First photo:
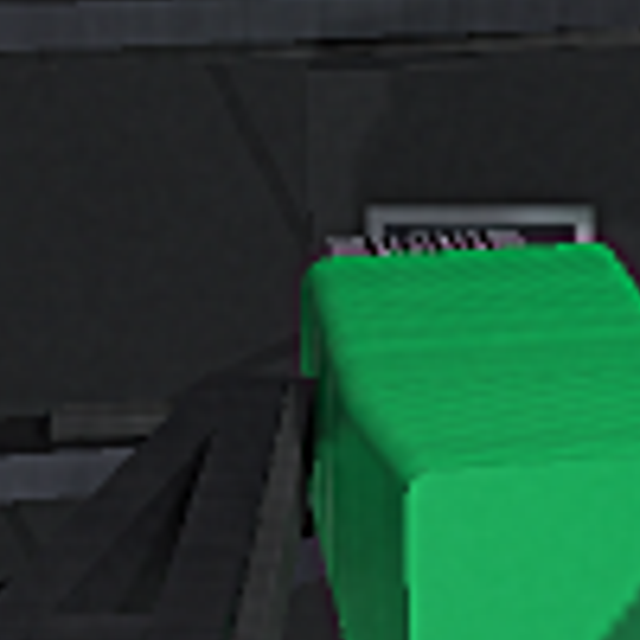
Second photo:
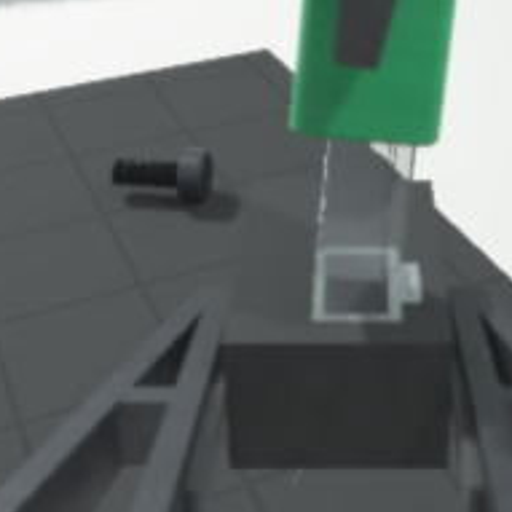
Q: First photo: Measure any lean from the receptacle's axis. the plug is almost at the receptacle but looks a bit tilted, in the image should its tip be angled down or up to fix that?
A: its tip should be angled down.
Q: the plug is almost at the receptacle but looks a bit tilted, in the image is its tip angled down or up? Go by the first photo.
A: its tip is angled up.
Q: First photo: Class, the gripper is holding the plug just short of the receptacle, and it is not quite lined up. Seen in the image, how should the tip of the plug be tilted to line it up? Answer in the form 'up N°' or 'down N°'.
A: down 5.6°
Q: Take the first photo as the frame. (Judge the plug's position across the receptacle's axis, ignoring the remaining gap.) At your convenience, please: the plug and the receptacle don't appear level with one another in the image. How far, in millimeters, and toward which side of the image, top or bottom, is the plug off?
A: Toward the top, 1 mm
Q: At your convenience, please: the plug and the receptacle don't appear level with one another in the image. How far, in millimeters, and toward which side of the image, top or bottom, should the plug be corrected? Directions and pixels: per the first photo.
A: Toward the bottom, 1 mm
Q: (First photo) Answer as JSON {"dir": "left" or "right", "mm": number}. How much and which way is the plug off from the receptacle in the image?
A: {"dir": "left", "mm": 3}
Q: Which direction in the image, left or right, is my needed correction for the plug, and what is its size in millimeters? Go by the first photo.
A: Right, 3 mm
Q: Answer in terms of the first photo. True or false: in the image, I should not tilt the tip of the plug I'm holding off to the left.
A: True
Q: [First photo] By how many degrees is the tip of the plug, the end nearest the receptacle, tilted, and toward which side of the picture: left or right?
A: 10.1° to the left
